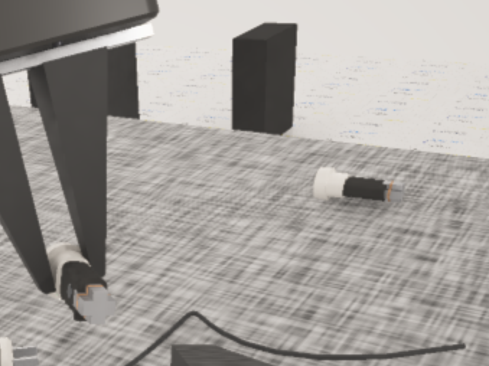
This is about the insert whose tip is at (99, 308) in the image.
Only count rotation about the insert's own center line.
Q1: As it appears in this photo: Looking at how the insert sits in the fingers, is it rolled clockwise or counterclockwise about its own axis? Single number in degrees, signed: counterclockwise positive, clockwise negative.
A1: -18
